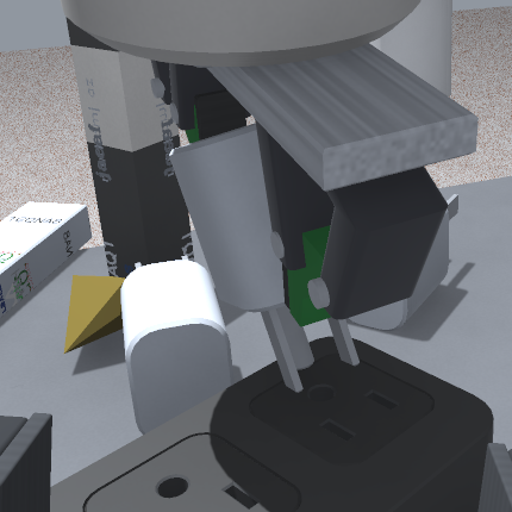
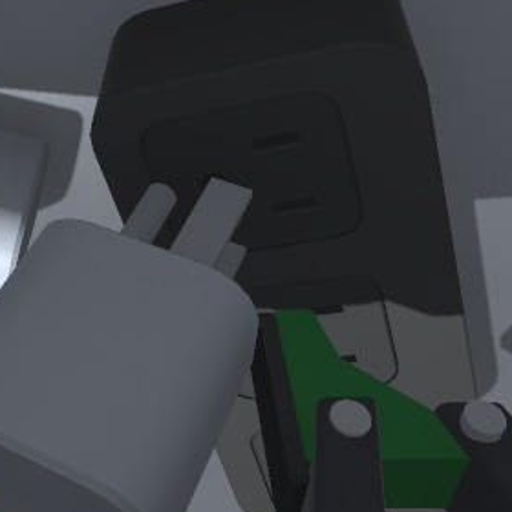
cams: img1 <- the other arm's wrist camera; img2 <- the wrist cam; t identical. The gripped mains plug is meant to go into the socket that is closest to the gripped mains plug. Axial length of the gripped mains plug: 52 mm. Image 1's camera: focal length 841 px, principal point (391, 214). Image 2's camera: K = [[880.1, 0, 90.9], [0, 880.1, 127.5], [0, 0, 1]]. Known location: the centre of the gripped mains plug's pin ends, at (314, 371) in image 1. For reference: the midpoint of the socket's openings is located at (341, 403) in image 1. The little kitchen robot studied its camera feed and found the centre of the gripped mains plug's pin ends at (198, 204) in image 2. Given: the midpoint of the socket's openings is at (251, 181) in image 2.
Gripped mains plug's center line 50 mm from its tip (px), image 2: (34, 487)

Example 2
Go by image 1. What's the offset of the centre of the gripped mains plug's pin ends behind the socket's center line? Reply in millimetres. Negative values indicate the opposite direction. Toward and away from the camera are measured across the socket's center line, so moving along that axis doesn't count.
6.3
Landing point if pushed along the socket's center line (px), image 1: (315, 387)
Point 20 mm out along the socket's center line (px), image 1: (337, 317)

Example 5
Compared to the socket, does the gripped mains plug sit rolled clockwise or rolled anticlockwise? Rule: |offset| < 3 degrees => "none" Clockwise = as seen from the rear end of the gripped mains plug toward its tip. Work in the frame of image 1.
Clockwise
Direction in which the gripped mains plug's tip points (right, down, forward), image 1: [0.29, 0.94, 0.16]
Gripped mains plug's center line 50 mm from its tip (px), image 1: (235, 139)
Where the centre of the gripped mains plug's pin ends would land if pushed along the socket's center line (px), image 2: (199, 188)
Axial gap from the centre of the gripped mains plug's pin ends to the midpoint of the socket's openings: 4.0 mm

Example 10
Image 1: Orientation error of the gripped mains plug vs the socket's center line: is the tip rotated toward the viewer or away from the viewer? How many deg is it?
Toward, 15 degrees

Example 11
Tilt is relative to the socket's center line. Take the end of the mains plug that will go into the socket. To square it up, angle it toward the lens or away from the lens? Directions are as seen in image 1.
Away from the lens

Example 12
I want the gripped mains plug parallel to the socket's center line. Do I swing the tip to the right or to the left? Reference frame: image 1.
Left

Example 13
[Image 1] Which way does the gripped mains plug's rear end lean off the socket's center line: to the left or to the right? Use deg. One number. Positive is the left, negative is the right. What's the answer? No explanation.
15
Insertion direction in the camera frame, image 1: [0.01, 0.92, 0.40]
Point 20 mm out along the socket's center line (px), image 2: (253, 270)

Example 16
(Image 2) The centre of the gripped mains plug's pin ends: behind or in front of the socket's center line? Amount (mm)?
Behind, 1.8 mm

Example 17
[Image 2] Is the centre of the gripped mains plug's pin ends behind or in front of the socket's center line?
Behind

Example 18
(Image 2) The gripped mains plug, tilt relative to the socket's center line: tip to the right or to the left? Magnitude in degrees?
Right, 20 degrees

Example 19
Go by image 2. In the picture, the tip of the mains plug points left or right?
right
